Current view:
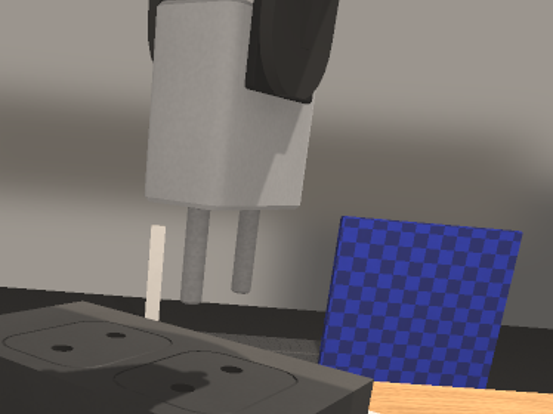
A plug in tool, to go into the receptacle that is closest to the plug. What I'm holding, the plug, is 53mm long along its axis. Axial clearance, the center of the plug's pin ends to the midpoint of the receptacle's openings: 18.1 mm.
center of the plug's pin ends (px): (216, 297)
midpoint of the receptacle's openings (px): (208, 378)
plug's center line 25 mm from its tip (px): (229, 173)
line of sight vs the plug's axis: 79°
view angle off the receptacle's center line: 71°
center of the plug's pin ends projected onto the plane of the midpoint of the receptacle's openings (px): (208, 378)
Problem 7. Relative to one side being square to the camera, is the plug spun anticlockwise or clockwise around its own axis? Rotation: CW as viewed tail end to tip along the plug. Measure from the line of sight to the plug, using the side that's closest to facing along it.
clockwise
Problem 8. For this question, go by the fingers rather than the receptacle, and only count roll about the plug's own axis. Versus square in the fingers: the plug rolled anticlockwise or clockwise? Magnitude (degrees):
0°
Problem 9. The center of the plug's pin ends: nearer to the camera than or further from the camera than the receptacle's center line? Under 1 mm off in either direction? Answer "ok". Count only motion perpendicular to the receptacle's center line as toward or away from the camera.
ok
